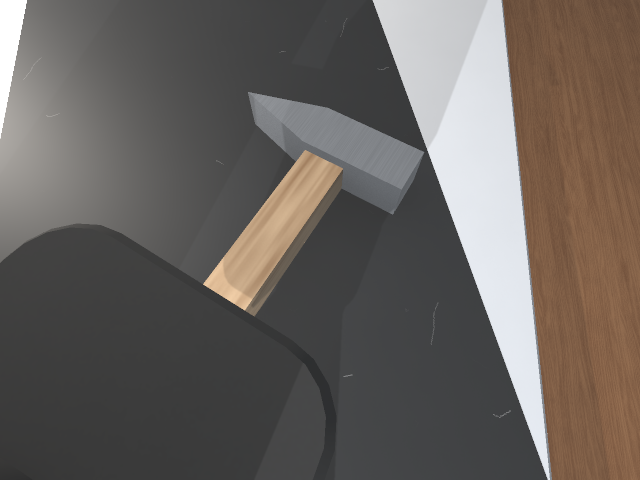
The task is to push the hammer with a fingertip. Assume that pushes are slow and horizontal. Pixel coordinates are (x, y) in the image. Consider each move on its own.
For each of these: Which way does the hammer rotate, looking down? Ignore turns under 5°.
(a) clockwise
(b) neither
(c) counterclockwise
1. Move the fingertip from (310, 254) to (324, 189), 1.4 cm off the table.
a
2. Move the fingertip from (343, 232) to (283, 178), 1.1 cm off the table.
a
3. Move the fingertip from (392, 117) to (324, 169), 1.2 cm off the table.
b
